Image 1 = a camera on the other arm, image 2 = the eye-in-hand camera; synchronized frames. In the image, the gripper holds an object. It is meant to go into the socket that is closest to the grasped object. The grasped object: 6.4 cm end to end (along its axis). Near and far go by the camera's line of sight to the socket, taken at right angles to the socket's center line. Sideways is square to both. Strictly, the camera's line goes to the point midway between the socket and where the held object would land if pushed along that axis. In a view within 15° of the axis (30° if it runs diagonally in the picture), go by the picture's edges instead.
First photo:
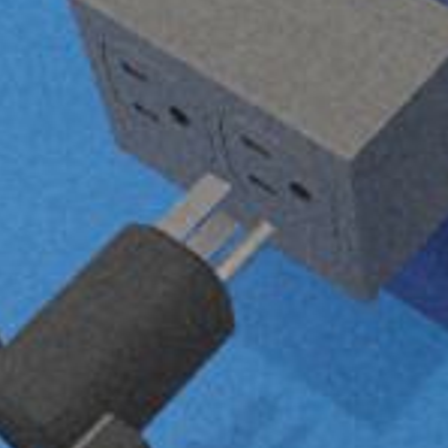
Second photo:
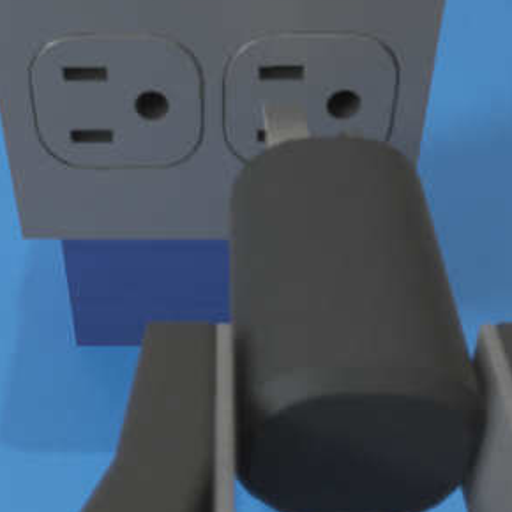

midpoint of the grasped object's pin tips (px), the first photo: (246, 212)
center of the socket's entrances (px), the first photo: (278, 178)
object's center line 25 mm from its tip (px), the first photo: (163, 297)
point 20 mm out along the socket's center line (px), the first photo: (214, 245)
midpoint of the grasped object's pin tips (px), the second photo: (313, 138)
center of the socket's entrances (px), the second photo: (309, 105)
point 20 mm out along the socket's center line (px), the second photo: (318, 174)
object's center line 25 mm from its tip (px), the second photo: (326, 236)
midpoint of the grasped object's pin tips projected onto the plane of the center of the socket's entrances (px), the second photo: (308, 105)
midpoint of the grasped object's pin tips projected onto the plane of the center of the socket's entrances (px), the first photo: (278, 178)
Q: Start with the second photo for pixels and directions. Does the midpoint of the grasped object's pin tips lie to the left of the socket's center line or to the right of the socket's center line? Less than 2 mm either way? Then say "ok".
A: ok
